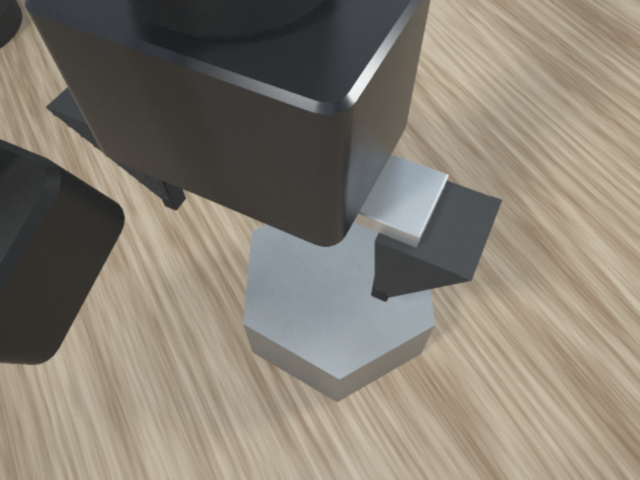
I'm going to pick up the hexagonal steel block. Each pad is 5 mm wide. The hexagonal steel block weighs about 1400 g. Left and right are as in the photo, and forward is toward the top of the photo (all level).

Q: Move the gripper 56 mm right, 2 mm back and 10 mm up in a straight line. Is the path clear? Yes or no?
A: Yes
